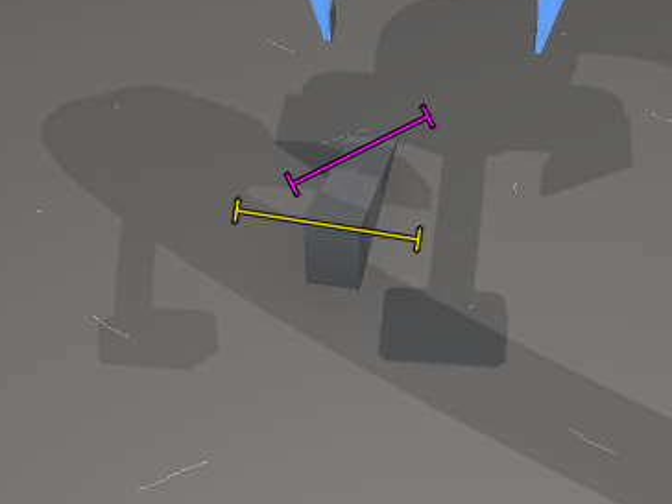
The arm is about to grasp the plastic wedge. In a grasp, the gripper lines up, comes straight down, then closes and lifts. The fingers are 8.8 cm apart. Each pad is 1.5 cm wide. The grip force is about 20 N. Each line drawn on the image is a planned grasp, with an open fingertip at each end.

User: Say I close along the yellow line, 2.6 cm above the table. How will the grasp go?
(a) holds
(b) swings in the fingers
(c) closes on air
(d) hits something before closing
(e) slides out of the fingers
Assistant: a
